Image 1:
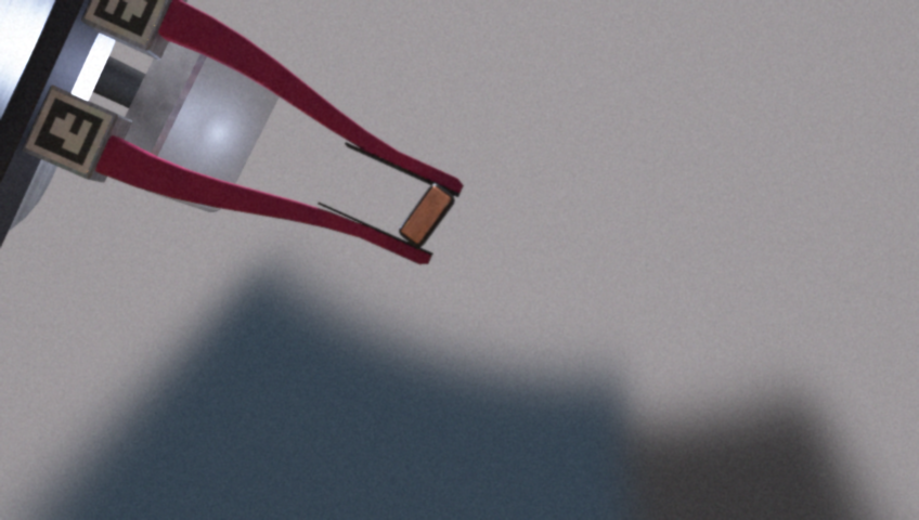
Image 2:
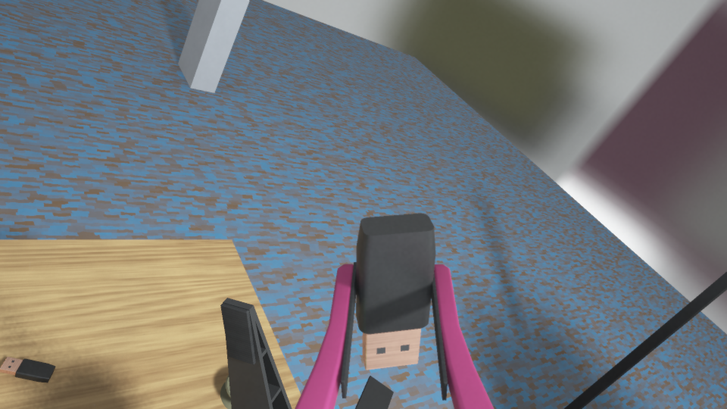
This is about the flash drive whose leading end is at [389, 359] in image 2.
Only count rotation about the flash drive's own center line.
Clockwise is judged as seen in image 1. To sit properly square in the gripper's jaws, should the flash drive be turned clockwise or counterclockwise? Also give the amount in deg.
counterclockwise, 12 deg
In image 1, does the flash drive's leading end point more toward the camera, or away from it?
toward
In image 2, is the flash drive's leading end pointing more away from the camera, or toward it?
away
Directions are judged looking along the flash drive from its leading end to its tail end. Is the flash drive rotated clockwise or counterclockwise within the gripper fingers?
clockwise
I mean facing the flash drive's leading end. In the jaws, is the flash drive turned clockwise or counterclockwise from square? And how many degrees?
clockwise, 12 deg
